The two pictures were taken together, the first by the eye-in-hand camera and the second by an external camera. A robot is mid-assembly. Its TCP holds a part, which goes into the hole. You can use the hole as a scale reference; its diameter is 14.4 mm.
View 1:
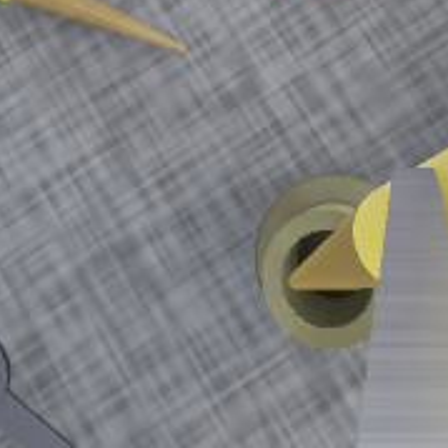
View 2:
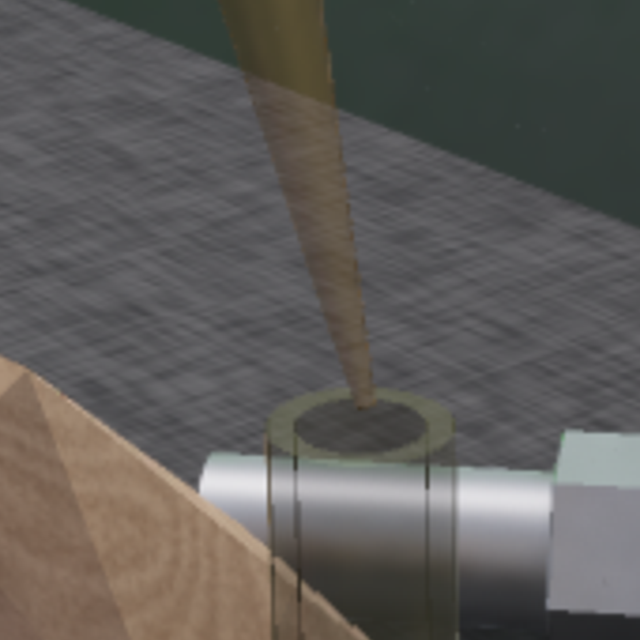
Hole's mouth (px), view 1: (327, 278)
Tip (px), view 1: (295, 281)
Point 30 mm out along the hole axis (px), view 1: (321, 296)
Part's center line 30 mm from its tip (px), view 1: (354, 256)
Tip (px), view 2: (366, 407)
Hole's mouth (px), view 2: (360, 425)
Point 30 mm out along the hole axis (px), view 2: (354, 162)
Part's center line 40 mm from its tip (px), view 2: (279, 37)
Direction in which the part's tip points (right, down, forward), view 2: [0.23, 0.97, 0.00]
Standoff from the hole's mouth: 4.3 mm
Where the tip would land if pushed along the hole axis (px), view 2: (366, 444)
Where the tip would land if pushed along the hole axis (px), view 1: (297, 279)
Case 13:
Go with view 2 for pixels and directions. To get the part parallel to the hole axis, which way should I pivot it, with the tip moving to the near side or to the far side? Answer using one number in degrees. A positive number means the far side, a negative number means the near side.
17
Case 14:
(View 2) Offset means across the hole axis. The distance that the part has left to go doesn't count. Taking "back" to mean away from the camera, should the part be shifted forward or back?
back
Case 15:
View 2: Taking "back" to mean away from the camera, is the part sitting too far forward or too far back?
too far forward
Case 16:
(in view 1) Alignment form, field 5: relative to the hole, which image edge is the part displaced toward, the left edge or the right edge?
Left edge
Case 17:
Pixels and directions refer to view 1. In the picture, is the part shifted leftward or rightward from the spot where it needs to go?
It's shifted leftward.
